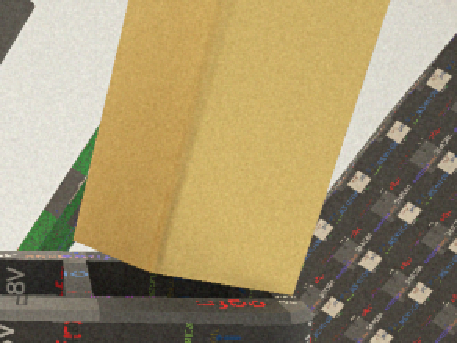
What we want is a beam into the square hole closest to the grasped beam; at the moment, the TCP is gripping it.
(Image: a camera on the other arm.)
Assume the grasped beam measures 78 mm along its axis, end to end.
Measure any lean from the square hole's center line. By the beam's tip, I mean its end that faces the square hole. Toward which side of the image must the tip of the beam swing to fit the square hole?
Right
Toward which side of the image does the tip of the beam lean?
Left
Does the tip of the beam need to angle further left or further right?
Further right
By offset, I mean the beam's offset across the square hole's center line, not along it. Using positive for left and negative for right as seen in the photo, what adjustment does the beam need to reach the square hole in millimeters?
+1.1 mm
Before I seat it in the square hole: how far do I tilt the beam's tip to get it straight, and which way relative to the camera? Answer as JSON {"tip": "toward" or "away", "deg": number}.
{"tip": "away", "deg": 6}
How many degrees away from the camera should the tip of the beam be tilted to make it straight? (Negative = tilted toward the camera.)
6°
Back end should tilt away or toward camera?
toward
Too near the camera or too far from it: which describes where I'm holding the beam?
Too near the camera.
